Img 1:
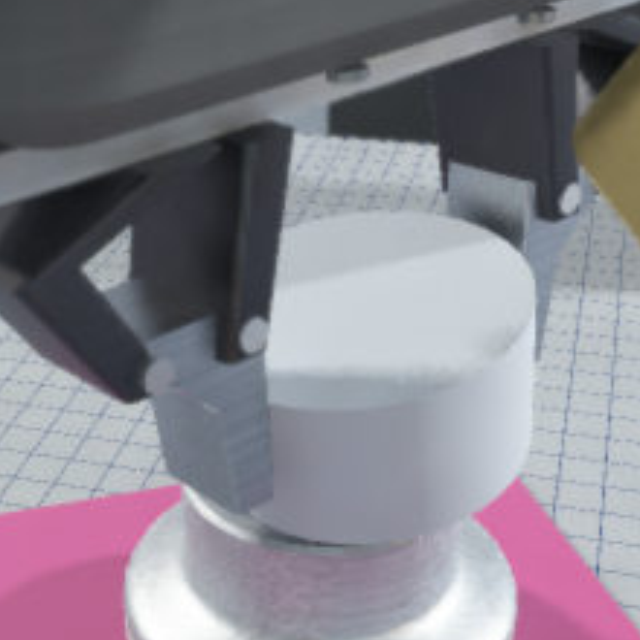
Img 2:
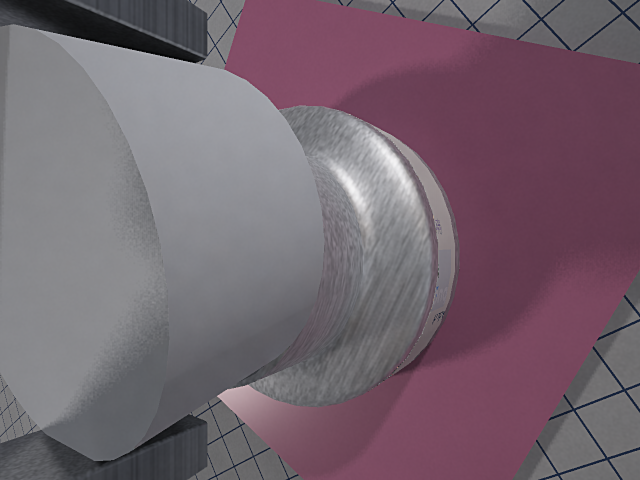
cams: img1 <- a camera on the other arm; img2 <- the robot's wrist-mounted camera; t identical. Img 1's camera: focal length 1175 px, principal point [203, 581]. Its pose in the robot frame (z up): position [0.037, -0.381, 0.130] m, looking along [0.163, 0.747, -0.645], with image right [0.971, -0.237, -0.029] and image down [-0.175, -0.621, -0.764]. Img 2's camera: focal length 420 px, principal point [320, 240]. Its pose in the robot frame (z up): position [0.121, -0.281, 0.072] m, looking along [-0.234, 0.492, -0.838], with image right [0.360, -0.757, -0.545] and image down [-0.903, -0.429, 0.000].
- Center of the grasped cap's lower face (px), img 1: [369, 435]
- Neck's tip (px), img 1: [323, 461]
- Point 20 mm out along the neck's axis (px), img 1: [328, 353]
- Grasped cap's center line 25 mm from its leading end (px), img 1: [357, 304]
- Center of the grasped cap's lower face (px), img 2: [198, 226]
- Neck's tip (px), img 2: [202, 260]
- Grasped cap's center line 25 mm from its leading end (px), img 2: [36, 257]
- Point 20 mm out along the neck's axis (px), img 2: [94, 265]
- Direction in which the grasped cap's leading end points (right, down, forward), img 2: [0.55, -0.18, 0.82]
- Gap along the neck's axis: 4.6 mm
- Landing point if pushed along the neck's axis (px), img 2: [218, 227]
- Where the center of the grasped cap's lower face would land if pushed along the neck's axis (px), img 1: [367, 458]

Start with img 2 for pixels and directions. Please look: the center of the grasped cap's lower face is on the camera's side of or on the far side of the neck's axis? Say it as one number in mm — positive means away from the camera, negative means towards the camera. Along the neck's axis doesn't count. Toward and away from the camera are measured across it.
-4.4

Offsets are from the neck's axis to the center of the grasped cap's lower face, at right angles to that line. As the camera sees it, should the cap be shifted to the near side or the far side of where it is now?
the far side

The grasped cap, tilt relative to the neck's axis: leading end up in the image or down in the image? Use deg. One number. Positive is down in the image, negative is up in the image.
-10

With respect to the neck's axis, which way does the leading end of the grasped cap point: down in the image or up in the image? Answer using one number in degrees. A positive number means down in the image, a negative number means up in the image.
-10

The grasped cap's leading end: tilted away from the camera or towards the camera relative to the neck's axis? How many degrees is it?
Towards, 1 degree

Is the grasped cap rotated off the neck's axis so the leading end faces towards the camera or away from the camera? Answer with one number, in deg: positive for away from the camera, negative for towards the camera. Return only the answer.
-1

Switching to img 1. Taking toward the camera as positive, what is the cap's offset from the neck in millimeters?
-1.4 mm
